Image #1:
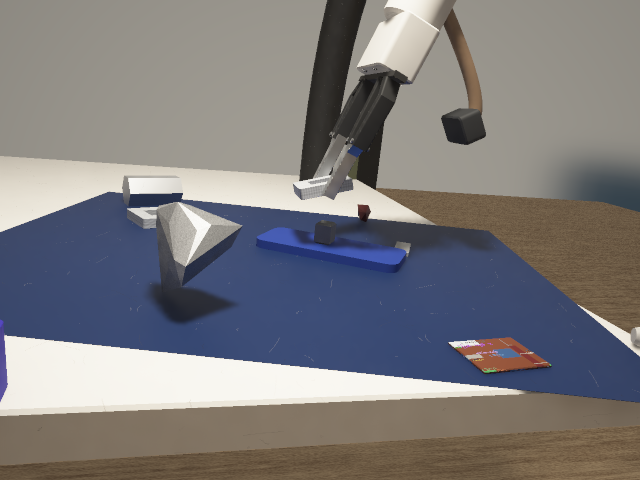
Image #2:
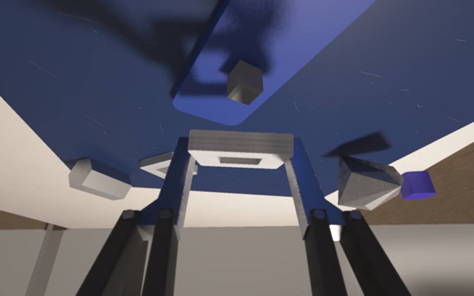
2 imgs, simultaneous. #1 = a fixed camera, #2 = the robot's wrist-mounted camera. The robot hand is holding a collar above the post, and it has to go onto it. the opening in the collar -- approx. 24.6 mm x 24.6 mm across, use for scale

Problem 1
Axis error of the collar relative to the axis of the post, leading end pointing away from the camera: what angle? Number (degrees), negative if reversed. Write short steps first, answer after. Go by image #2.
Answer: If it were straight, the collar would be seen about 62° from end-on
It's seen about 77° from end-on
Its rear end leans 77 - 62 = 15° away from the camera, so its leading end points toward the camera
Answer: -15

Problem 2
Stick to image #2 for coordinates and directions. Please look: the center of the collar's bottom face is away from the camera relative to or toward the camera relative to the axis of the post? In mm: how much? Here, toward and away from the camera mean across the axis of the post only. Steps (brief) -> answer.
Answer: Image #2: leading end at [240, 143], post at [245, 96]
Image #1: leading end at [323, 191], post at [326, 222]
Let g be the gap along the axis, d the offset away from image #2's camera, and s the offset to the right in image #2
s ≈ -3.6 mm
In image #2 it looks 27.5 mm out along the axis: 0.77 g + 0.63 d + 0.01 s = 27.5
In image #1 it looks -6.4 mm across the axis (right is positive): -0.96 d + 0.27 s = -6.4
Solving: g = 31.1 mm, d = 5.7 mm
Answer: away, 5.7 mm

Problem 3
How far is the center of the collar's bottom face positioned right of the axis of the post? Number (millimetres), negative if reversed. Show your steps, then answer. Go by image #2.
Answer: Leading end at [240, 143], post at [245, 96]
Gap along the axis ≈ 30.9 mm
Pushed straight on, it lands at [239, 102]
Its miss has a component of 5.6 px left
Scale that way ≈ 1.54 px/mm
Offset = 5.6 / 1.54 = 3.6 mm
Answer: -3.6

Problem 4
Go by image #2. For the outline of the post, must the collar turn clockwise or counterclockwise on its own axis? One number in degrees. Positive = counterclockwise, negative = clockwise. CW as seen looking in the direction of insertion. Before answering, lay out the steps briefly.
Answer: Across its leading end, its midline runs from [196, 141] to [283, 145]
Matched to the post, that would run from [199, 136] to [274, 149]
So it's rolled about 30° counterclockwise
Answer: -30

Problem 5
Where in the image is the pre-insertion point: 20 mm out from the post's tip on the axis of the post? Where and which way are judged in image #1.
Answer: [328, 202]

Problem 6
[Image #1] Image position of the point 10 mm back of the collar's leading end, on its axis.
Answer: [321, 181]

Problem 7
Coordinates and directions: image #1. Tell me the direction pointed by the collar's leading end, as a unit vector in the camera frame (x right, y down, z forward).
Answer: [0.17, 0.95, 0.26]

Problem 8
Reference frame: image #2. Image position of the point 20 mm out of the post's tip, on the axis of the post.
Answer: [245, 122]

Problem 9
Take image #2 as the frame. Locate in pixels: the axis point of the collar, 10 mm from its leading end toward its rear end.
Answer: [239, 159]

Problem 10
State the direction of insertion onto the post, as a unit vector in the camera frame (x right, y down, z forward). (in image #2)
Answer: [-0.01, -0.89, 0.46]

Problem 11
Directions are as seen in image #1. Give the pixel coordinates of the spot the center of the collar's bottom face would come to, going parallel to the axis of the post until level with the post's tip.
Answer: [320, 221]

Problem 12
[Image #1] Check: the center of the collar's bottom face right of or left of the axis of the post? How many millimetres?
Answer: left, 6.4 mm

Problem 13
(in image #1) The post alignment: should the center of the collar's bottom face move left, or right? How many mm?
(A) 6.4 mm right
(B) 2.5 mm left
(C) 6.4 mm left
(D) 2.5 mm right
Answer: A

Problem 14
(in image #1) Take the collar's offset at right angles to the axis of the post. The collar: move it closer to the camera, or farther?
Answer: Closer

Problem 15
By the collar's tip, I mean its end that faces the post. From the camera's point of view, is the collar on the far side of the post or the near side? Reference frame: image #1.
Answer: The far side
